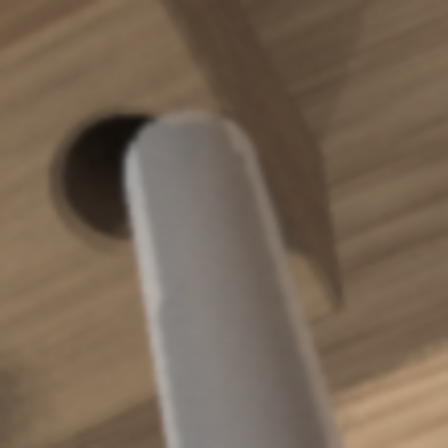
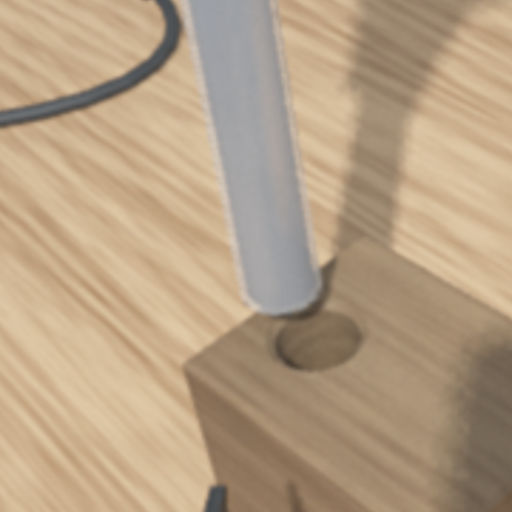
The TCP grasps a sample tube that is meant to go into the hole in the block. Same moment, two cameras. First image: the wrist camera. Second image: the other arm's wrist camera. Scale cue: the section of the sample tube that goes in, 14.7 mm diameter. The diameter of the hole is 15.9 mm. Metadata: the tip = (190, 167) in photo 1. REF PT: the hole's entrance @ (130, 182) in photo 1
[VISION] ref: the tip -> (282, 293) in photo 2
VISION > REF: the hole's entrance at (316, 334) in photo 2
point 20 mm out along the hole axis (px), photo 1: (124, 251)
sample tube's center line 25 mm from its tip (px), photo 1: (212, 263)
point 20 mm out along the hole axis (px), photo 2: (301, 250)
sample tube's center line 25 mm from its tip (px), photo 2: (260, 175)
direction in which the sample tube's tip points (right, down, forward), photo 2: [0.10, 0.82, 0.57]
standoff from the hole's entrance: 6 mm
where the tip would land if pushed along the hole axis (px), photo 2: (286, 315)
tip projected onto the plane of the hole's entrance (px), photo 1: (190, 149)
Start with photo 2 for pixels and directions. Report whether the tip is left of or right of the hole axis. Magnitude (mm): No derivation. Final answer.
5 mm left
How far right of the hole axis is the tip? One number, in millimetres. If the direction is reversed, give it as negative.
-5
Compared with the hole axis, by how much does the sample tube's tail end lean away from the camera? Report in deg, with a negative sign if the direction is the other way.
6
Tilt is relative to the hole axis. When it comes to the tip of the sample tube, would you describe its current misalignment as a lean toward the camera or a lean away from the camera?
Toward
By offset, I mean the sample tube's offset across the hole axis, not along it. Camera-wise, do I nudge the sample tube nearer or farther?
nearer
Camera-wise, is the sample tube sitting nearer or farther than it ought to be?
farther
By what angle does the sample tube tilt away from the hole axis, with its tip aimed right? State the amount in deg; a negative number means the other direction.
-1
